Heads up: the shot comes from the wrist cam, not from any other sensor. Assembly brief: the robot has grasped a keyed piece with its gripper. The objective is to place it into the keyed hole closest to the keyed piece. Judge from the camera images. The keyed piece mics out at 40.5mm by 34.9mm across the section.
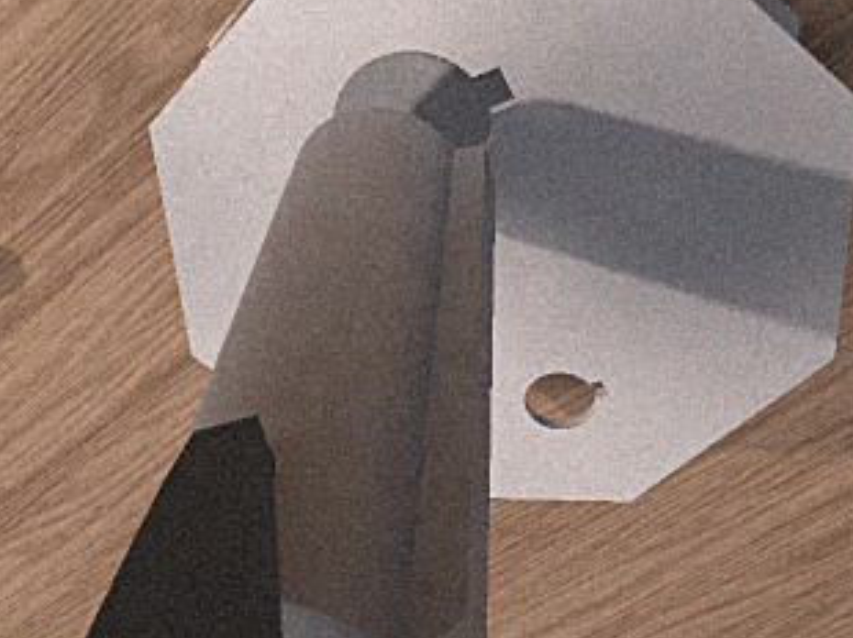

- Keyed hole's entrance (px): [411, 125]
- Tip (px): [378, 184]
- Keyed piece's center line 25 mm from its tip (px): [363, 248]
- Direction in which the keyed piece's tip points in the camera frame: [0.13, -0.42, 0.90]
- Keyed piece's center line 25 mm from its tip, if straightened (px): [363, 248]
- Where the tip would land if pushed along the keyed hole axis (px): [391, 130]
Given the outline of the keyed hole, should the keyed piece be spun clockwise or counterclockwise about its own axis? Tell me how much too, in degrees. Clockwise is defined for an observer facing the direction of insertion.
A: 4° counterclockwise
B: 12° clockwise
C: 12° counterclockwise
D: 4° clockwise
C
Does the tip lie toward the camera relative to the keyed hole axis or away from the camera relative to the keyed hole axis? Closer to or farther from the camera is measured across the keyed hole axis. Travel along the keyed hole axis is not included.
Away
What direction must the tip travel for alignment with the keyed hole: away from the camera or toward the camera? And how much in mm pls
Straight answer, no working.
2 mm toward
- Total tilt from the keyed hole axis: 0°
